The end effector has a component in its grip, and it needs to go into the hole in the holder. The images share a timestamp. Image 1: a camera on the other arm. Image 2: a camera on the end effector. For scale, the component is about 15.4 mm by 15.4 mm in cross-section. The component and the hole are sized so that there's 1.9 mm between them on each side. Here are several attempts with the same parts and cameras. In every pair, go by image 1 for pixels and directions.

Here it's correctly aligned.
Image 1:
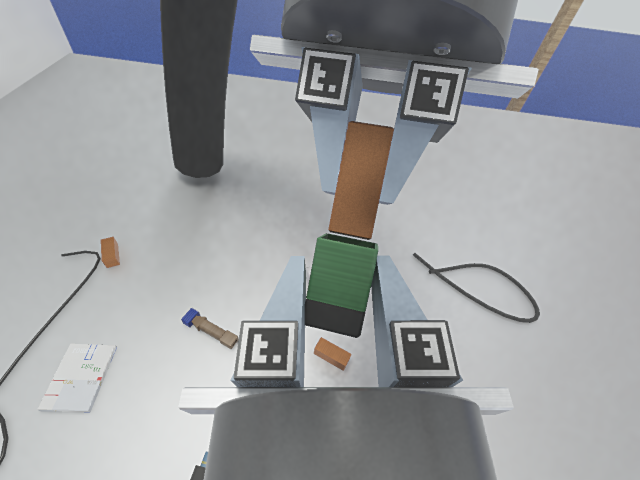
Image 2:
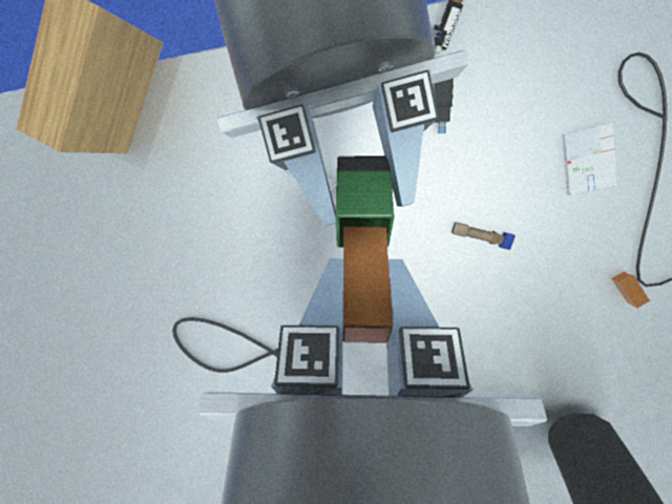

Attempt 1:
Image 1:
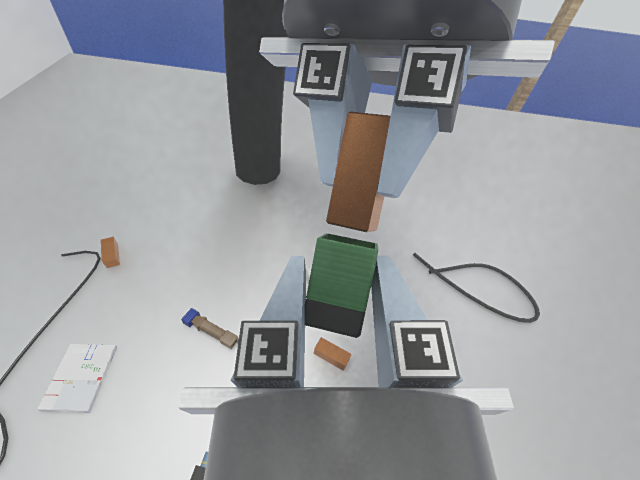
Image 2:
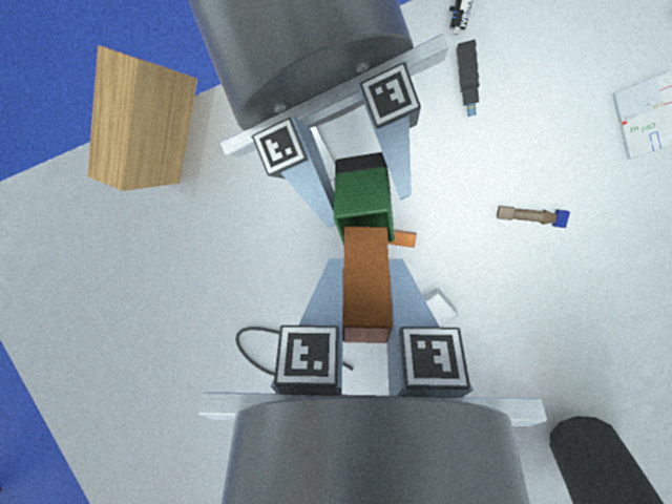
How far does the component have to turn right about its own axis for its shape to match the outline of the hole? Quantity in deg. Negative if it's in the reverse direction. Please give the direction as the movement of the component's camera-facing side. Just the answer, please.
12

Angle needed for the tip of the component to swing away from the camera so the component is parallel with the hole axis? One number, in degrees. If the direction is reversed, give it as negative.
0

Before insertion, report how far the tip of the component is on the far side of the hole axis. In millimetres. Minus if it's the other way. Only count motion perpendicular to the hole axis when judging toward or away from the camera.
-2.0

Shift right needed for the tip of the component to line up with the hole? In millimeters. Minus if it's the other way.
0.0

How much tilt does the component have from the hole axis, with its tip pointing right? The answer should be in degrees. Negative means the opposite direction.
-1

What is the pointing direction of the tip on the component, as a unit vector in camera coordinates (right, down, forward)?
[-0.19, 0.97, 0.13]

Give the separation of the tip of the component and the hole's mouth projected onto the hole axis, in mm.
5.1 mm

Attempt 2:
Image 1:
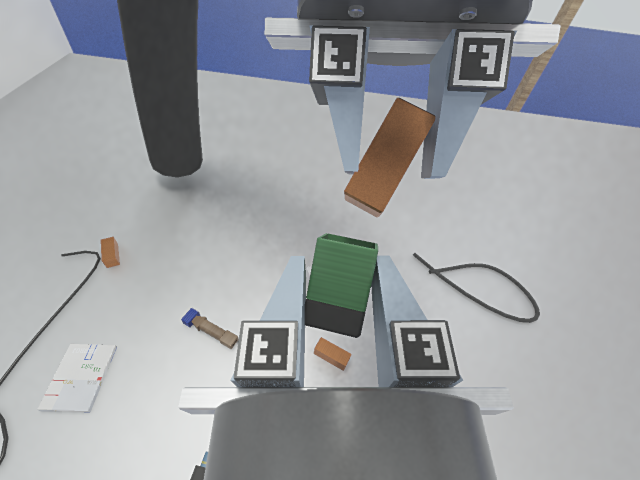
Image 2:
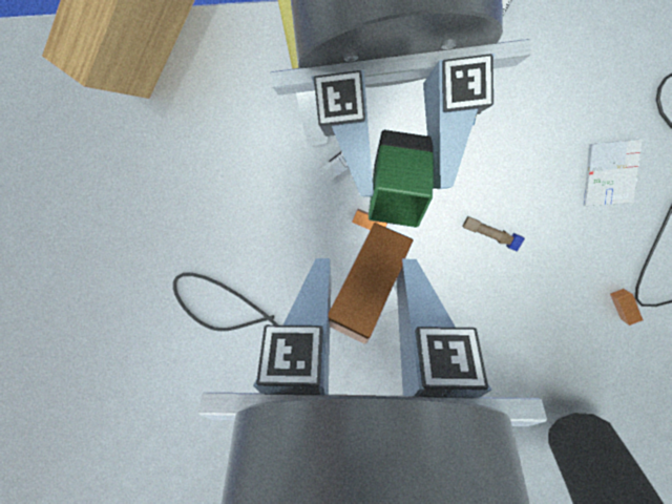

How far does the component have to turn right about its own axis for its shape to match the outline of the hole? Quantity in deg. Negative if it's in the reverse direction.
-2

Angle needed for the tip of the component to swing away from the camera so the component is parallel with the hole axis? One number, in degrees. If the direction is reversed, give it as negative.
9

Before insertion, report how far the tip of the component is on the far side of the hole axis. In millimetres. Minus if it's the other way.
0.5

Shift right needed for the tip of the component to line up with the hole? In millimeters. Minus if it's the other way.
-1.8

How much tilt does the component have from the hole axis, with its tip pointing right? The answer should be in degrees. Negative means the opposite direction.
-18

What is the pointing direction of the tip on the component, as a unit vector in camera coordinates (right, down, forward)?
[-0.49, 0.87, 0.01]

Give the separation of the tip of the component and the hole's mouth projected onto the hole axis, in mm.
13.2 mm
